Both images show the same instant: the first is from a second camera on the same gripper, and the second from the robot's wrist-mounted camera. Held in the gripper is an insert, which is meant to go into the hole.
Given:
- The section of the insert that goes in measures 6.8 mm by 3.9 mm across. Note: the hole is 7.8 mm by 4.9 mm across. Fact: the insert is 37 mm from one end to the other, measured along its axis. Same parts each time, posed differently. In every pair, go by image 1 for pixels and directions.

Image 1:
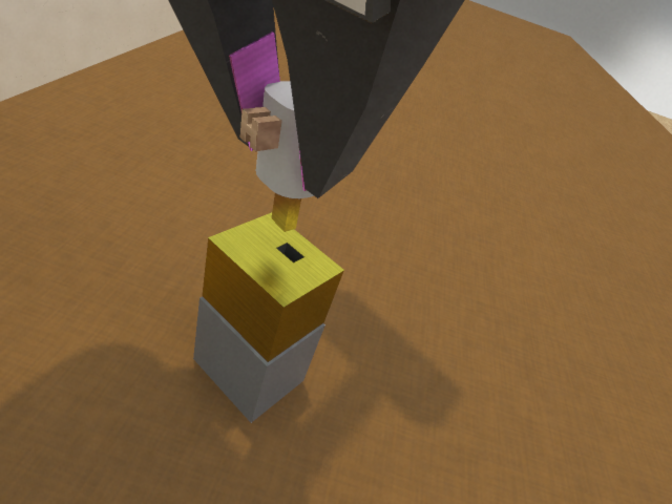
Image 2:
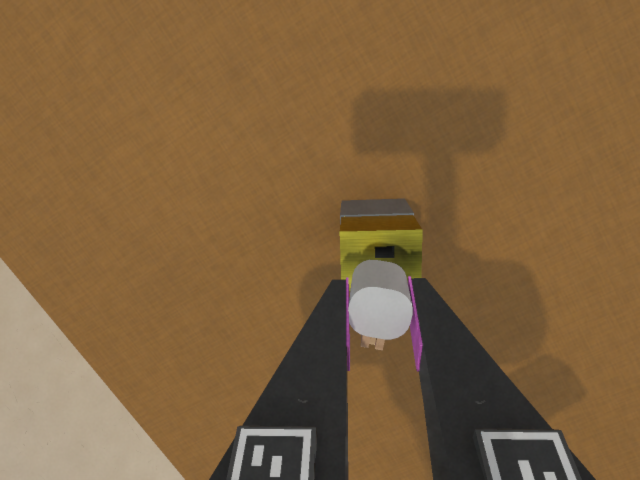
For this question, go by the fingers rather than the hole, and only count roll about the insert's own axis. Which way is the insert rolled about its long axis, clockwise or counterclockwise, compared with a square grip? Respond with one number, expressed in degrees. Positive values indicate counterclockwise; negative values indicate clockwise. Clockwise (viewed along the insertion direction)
-10
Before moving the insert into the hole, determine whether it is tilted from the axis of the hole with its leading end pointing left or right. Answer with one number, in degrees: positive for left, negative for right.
-3
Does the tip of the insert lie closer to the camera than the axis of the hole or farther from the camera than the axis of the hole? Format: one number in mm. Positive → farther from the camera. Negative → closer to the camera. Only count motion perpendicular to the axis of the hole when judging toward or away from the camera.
0.0
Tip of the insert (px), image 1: [283, 224]
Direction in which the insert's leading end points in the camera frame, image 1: [-0.21, 0.75, 0.62]

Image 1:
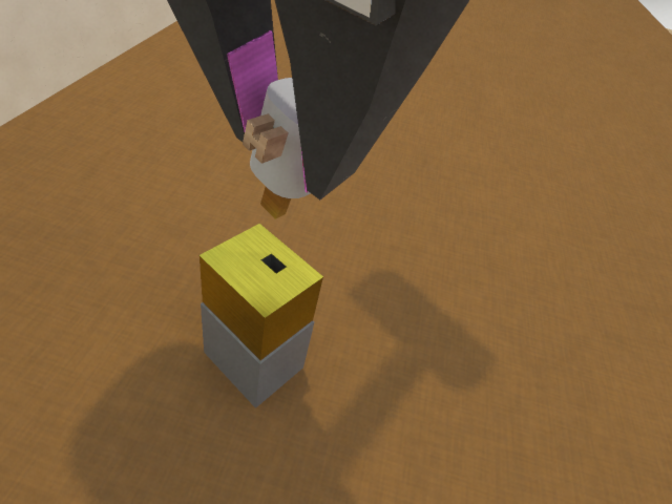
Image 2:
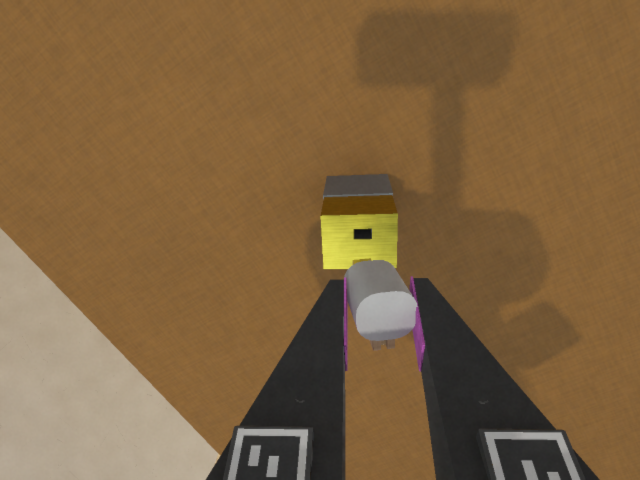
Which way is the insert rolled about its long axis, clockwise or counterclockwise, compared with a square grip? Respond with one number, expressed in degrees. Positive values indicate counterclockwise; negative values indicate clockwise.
0
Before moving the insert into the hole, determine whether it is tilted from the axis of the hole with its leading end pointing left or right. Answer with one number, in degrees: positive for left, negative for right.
+9
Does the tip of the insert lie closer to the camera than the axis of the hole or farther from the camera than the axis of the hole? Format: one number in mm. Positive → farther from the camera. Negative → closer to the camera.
-0.5
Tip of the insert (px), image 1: [272, 209]
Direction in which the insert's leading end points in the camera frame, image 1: [-0.32, 0.59, 0.74]

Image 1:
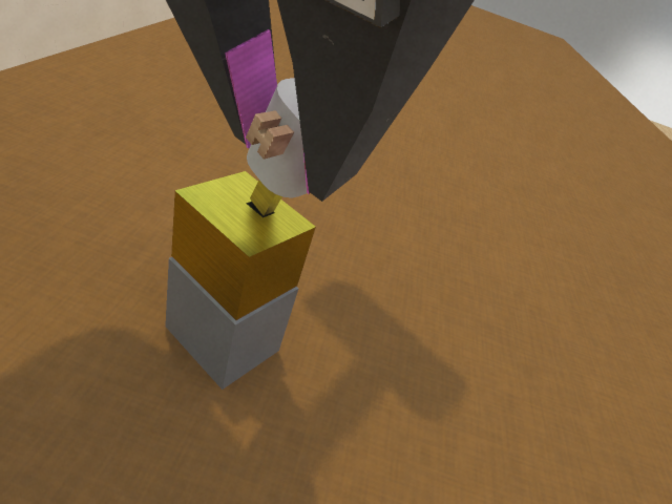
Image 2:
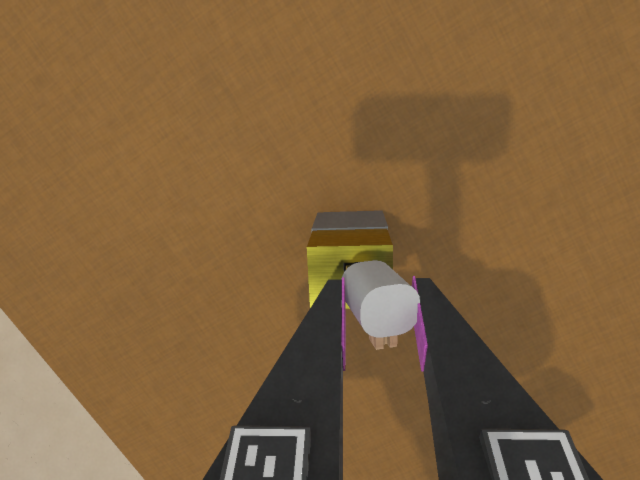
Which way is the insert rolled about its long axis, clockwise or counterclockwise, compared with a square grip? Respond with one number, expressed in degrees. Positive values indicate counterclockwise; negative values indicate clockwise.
0
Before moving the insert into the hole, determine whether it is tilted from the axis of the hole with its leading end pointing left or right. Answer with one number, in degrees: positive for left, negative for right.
+11
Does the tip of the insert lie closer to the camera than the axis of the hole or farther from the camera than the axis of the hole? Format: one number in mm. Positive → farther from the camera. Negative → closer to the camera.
-0.1
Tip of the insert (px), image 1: [261, 205]
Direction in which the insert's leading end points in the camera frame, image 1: [-0.46, 0.55, 0.70]

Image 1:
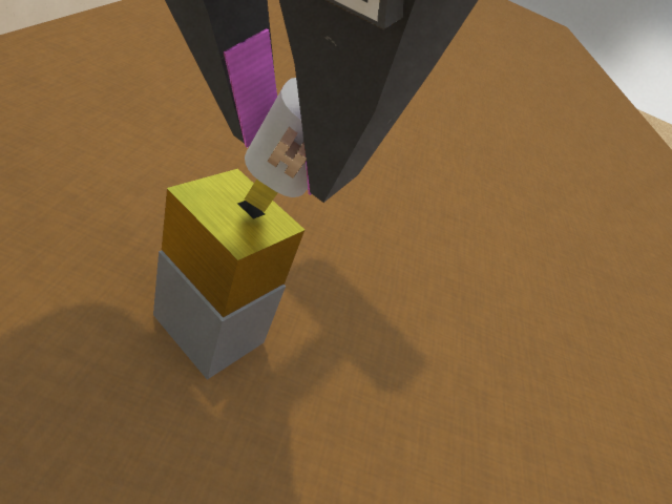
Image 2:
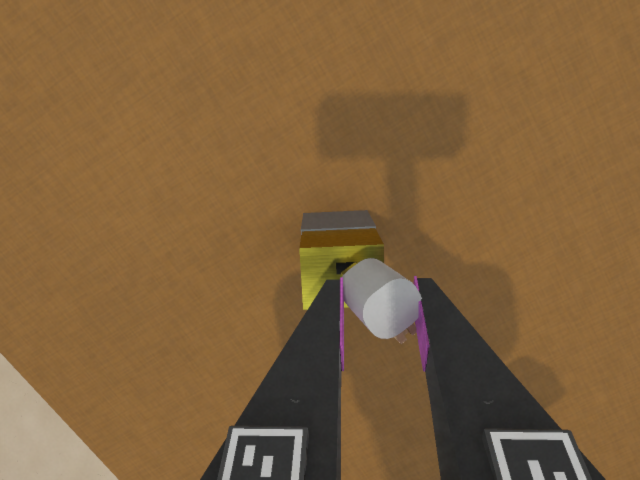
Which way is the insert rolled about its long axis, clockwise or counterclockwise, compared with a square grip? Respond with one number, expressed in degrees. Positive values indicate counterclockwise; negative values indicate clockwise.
+31
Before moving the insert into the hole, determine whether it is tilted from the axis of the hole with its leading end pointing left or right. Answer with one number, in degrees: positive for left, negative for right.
+13
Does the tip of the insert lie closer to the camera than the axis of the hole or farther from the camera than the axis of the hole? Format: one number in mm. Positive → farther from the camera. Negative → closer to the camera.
-0.8
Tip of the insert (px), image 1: [256, 201]
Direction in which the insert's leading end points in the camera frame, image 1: [-0.52, 0.51, 0.69]
